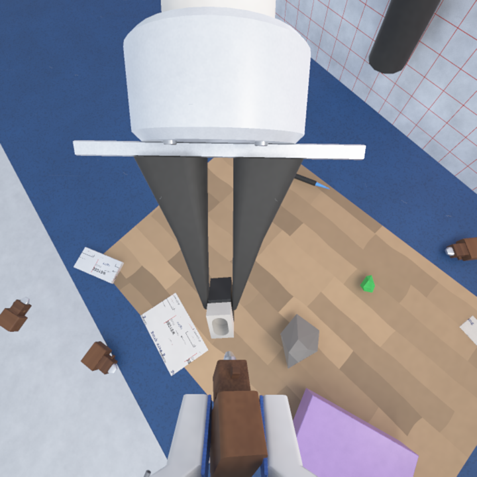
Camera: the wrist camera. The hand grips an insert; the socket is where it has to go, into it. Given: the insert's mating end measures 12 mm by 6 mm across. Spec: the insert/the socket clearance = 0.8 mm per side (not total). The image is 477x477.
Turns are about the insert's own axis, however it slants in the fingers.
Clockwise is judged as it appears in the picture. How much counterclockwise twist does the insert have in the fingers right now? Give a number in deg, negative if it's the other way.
-11
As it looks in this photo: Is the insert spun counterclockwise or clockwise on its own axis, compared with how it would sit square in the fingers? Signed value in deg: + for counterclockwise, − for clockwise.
-11
